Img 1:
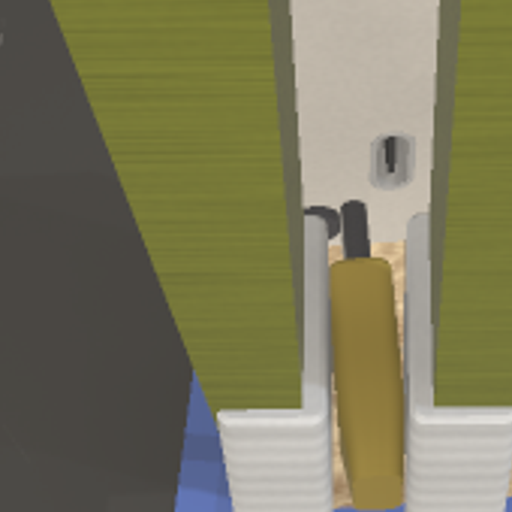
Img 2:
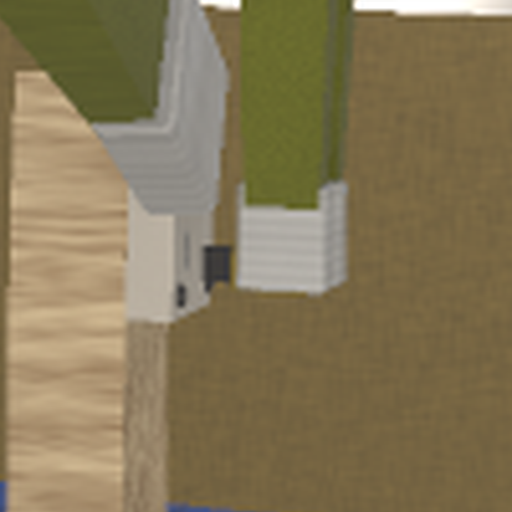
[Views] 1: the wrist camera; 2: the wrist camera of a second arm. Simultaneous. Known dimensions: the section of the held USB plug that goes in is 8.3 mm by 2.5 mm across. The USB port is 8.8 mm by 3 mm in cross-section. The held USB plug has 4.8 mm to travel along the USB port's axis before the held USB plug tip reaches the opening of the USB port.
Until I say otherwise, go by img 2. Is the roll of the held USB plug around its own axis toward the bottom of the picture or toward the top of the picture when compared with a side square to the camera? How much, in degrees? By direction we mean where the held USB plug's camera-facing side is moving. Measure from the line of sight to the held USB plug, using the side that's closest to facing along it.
Unclear from this view: probably between 8.0 degrees up and 56.0 degrees down. I'd look again from closer, or from another side.
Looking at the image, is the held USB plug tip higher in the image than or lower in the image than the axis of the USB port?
lower
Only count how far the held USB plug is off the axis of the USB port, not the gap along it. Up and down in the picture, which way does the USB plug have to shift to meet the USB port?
Up
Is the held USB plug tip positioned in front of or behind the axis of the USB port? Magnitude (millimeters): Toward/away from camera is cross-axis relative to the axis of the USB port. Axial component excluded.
in front, 3.9 mm
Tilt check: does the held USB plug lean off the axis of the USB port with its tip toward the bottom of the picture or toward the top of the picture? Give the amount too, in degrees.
up, 1.4 degrees
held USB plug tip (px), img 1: x=353, y=220
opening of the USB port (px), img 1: x=392, y=161
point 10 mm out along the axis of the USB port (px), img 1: x=401, y=252
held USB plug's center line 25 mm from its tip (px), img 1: x=374, y=461
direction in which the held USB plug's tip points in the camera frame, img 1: [-0.07, -0.92, 0.38]
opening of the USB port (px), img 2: x=186, y=250
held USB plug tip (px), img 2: x=203, y=262
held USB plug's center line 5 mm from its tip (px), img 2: x=224, y=264
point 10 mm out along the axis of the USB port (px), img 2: x=229, y=252
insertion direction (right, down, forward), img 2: [-1.00, -0.04, 0.01]
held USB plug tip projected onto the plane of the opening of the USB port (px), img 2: x=182, y=261
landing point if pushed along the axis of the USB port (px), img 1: x=349, y=177
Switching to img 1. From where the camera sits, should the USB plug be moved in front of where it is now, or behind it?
in front
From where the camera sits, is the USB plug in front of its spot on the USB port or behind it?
behind
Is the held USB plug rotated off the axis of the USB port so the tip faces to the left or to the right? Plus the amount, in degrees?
0.0 degrees
